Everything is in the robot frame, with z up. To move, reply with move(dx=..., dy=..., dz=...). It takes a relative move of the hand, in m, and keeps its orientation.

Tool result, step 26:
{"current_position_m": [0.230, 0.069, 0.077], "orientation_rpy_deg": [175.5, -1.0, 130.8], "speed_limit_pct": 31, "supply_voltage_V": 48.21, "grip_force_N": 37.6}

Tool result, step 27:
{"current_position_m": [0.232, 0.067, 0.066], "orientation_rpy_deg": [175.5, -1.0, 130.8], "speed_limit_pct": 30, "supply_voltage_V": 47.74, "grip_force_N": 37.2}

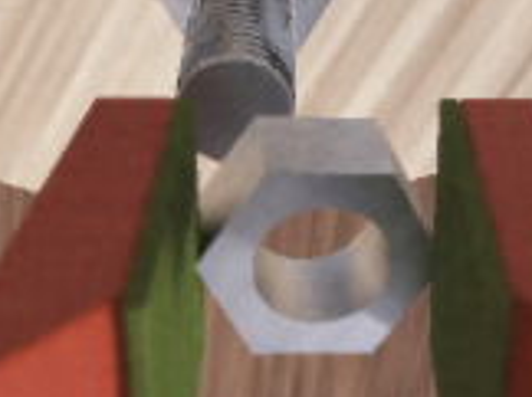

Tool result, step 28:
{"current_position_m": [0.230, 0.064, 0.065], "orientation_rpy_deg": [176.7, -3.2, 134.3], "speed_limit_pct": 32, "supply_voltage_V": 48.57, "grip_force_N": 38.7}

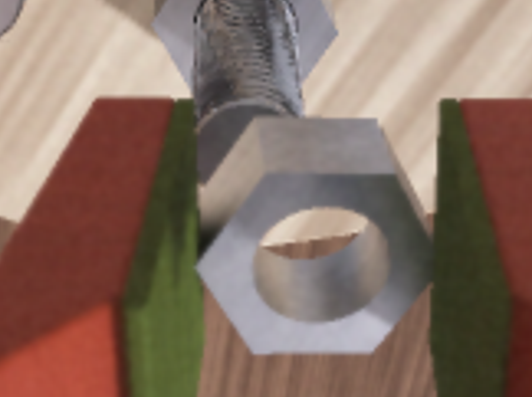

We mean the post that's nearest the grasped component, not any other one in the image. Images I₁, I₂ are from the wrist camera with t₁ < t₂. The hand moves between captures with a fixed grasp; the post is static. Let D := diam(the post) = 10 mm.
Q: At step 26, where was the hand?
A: [0.230, 0.069, 0.077]
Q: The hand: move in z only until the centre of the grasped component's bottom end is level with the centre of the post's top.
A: move(dx=0.000, dy=0.000, dz=-0.005)
